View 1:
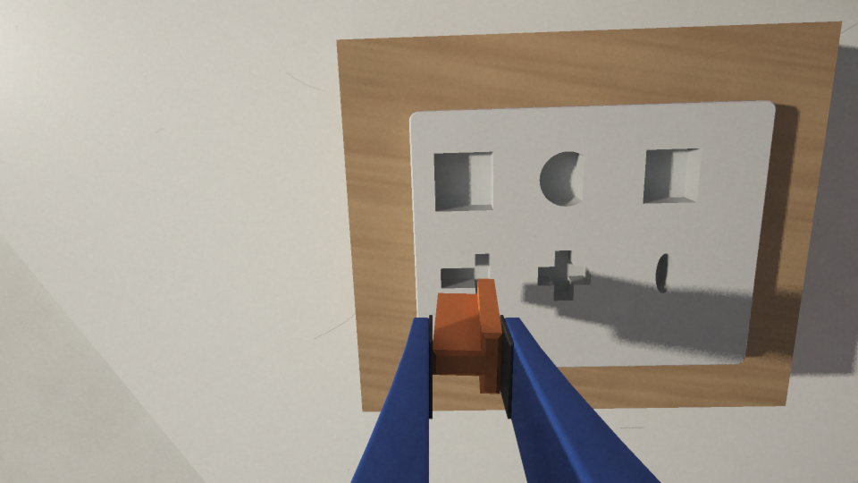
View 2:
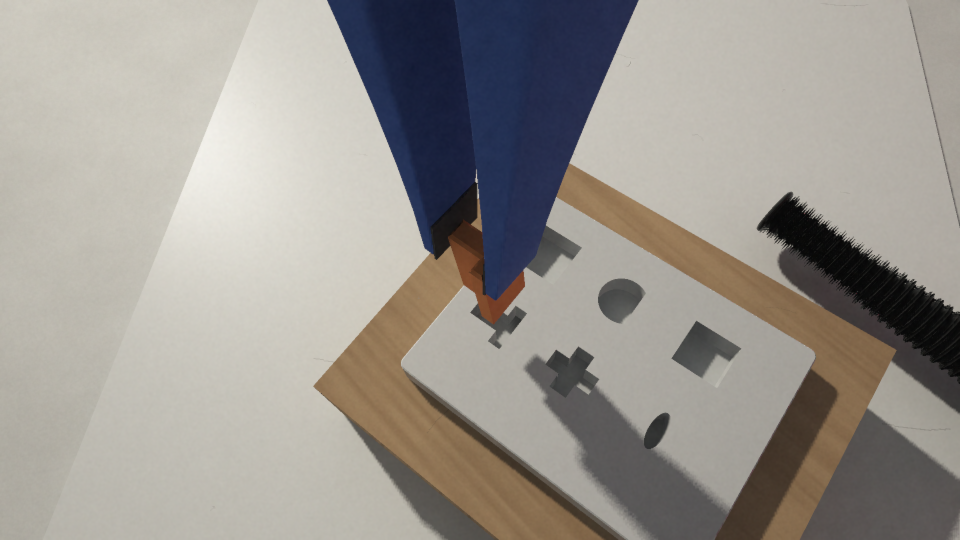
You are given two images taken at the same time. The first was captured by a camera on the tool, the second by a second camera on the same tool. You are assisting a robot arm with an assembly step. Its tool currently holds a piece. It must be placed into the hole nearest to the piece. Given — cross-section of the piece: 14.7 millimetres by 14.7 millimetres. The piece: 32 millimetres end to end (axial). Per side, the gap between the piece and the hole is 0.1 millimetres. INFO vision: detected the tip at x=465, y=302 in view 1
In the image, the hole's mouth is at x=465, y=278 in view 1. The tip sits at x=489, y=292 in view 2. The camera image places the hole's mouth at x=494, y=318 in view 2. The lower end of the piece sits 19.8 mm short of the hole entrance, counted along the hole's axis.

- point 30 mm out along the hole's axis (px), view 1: x=470, y=316
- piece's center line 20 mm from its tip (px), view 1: x=466, y=338
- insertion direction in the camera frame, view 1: [0.03, -0.25, 0.97]
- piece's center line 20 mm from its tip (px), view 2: x=482, y=263
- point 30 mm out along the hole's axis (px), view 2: x=491, y=278
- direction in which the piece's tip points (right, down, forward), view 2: [0.11, 0.41, 0.90]
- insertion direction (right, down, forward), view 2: [0.05, 0.44, 0.90]
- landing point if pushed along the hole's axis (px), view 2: x=492, y=317
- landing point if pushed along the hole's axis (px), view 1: x=463, y=278
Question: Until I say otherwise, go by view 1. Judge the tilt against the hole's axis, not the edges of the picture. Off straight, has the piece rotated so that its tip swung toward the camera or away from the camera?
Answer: Toward the camera
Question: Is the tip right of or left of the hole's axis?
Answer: left
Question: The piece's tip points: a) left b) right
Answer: b
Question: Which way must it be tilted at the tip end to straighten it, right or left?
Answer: left
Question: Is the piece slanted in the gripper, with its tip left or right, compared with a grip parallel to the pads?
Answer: right
